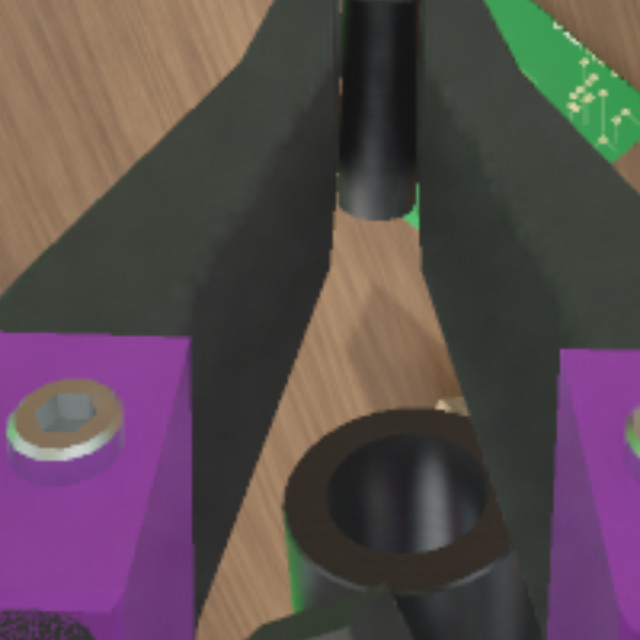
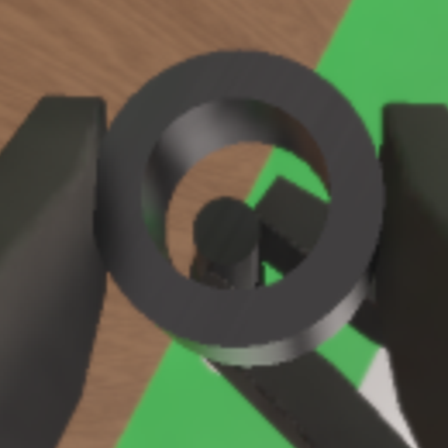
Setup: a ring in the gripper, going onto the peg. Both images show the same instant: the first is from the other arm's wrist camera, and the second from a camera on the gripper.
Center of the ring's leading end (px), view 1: x=407, y=489
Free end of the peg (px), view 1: x=376, y=202
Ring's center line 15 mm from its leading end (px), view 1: x=417, y=612
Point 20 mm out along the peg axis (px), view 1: x=372, y=369
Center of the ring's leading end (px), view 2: x=249, y=226
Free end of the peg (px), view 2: x=226, y=230
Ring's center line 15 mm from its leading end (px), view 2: x=237, y=196
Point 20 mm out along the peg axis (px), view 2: x=224, y=185
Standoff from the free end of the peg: 30 mm
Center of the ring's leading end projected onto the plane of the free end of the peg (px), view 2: x=247, y=287
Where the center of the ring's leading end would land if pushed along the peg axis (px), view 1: x=414, y=231

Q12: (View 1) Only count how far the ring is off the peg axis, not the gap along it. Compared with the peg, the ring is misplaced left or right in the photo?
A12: Right

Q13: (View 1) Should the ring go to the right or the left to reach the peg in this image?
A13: The left

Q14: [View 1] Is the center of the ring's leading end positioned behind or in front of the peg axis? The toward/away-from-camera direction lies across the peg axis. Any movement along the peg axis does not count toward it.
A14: In front

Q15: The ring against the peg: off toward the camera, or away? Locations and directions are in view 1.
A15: toward the camera

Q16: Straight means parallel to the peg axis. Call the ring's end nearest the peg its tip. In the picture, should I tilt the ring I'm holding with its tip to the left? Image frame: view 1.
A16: No

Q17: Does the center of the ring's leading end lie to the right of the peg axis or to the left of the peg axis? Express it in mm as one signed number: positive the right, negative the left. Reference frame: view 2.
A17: 3

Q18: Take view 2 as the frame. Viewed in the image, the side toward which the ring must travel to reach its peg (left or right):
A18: Left
